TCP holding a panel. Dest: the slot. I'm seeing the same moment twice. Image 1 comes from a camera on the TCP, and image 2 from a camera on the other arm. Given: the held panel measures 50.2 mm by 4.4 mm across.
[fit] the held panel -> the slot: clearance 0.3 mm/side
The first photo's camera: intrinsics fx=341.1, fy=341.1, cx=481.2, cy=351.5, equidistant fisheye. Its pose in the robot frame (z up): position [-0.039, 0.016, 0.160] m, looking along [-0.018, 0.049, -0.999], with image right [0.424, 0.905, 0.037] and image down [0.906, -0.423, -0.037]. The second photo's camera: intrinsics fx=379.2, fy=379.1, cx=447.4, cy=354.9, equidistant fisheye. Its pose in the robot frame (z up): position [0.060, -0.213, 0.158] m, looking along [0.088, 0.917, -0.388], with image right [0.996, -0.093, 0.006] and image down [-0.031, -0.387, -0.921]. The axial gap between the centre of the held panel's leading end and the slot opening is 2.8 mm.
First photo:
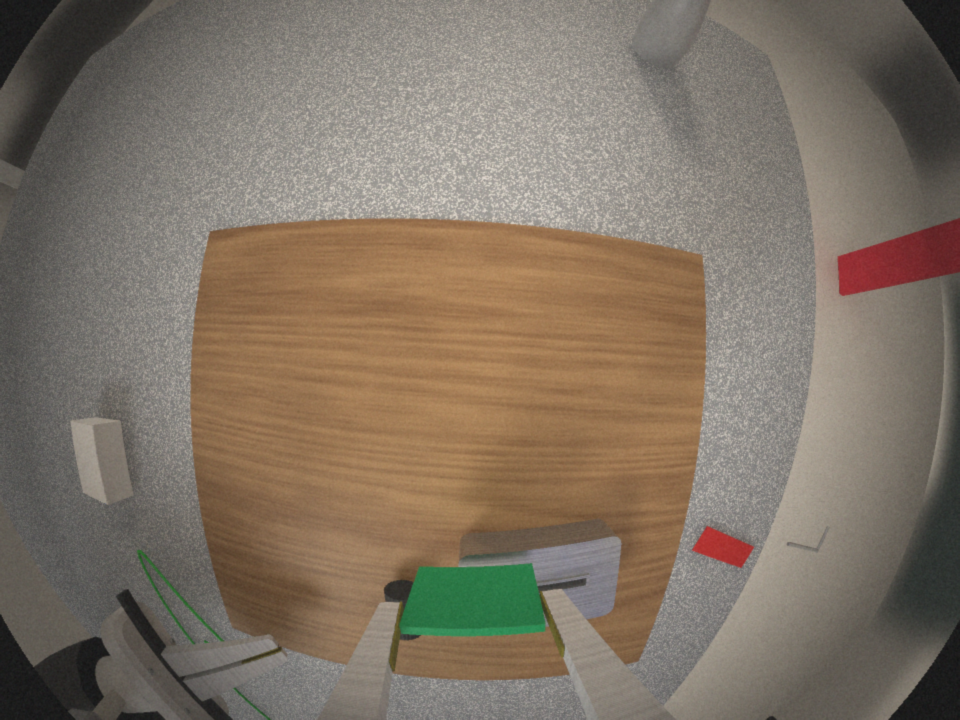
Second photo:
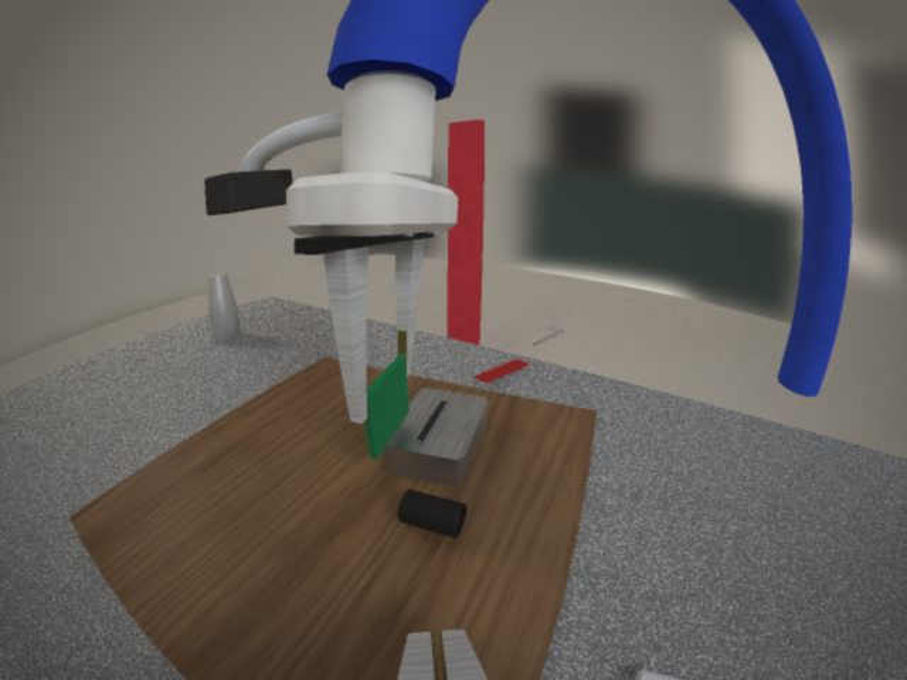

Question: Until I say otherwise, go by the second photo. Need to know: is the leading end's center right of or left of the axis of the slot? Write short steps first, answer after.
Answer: Leading end at (391, 433), slot at (433, 419)
Gap along the axis ≈ 2.8 mm
Pushed straight in, it lands at (391, 437)
Its miss has a component of 42.2 px left
Scale that way ≈ 1.58 px/mm
Offset = 42.2 / 1.58 = 26.7 mm
Final answer: left

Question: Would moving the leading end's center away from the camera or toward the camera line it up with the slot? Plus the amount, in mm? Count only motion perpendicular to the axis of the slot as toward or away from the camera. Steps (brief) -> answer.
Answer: The second photo: leading end at (391, 433), slot at (433, 419)
The first photo: leading end at (475, 570), slot at (535, 589)
Let g be the gap along the axis, d the offset away from the second photo's camera, and s the offset to the right in the second photo
s ≈ -26.8 mm
In the second photo it looks -8.4 mm out along the axis: 0.84 g + 0.54 d + 0.03 s = -8.4
In the first photo it looks -22.9 mm across the axis (right is positive): 0.98 d + 0.17 s = -22.9
Solving: g = 3.0 mm, d = -18.7 mm
Final answer: away, 18.7 mm

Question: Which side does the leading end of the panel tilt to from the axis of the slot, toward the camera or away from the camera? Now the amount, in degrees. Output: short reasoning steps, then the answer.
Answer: If it were straight, the panel would be seen about 56° from end-on
It's seen about 53° from end-on
Its back end leans 56 - 53 = 3° toward the camera, so its leading end points away from the camera
Final answer: away, 3 degrees
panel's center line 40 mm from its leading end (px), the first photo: (471, 629)
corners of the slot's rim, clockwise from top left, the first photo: (481, 591), (586, 577), (586, 585), (482, 598)
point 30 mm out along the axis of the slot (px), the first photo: (547, 630)
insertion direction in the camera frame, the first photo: [-0.04, 0.04, 1.00]
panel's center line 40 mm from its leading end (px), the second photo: (385, 375)
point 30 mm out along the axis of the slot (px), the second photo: (432, 378)
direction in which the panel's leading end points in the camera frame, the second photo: [0.01, 0.90, 0.43]
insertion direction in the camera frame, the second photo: [-0.01, 0.92, 0.39]
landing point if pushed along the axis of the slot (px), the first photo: (475, 566)

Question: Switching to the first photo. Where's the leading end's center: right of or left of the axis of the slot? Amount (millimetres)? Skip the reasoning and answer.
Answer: left, 25.3 mm

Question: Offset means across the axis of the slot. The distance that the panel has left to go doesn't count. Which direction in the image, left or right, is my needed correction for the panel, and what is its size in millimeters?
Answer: Right, 25.3 mm
